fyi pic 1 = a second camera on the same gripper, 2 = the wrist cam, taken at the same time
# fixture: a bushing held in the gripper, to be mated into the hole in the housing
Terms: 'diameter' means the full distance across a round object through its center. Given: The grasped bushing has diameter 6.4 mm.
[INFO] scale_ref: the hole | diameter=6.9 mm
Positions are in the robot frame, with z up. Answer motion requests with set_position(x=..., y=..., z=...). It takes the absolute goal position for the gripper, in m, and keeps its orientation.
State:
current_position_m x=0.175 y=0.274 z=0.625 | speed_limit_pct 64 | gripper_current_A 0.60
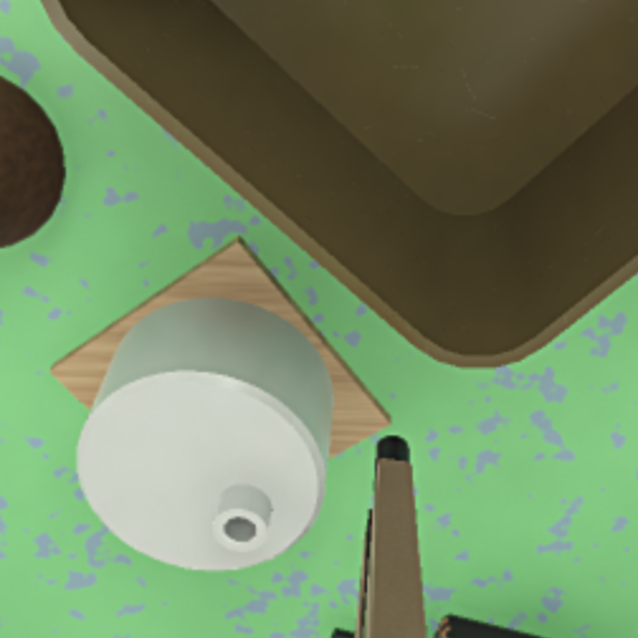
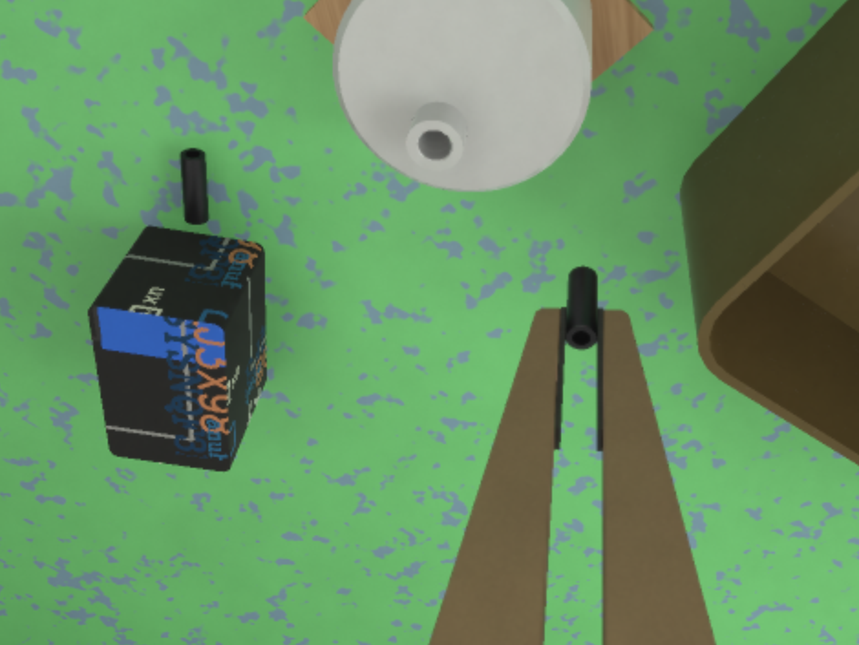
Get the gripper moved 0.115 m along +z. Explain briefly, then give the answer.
Now at x=0.175 y=0.274 z=0.625
Move by x=0.000 y=0.000 z=0.115
x: 0.175 + 0.000 = 0.175
y: 0.274 + 0.000 = 0.274
z: 0.625 + 0.115 = 0.740
Answer: set_position(x=0.175, y=0.274, z=0.740)

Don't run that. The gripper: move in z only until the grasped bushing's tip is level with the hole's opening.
set_position(x=0.175, y=0.274, z=0.618)
